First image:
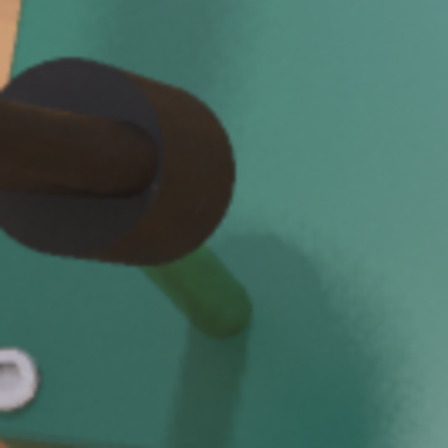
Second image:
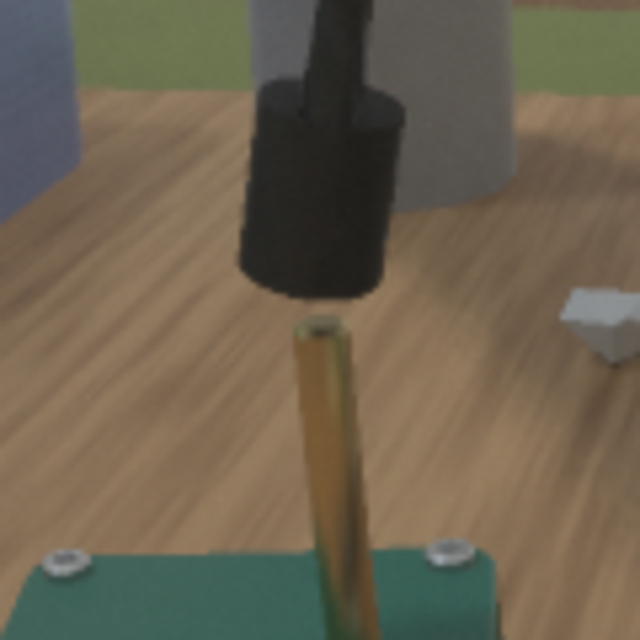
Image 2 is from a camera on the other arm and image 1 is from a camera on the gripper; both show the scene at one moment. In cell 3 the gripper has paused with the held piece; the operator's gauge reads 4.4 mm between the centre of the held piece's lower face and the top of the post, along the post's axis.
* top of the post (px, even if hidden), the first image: [120, 197]
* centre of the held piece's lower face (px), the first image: [145, 174]
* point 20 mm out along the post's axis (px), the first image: [60, 130]
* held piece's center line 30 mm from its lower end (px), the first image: [10, 143]
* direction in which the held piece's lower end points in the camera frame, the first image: [0.50, 0.07, 0.86]
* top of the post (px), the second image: [320, 321]
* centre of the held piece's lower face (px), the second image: [309, 271]
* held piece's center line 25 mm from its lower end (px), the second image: [340, 38]
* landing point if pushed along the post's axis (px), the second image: [313, 312]
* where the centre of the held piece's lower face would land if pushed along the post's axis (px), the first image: [157, 188]

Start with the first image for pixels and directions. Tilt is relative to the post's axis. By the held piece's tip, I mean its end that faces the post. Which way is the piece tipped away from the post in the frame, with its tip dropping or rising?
rising

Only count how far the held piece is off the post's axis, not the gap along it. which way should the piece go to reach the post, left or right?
left

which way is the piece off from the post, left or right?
right

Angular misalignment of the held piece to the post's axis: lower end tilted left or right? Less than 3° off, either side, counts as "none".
right

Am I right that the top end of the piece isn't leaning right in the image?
Yes

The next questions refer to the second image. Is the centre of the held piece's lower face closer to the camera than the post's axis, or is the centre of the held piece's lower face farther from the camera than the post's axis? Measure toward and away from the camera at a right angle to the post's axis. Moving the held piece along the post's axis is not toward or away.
farther
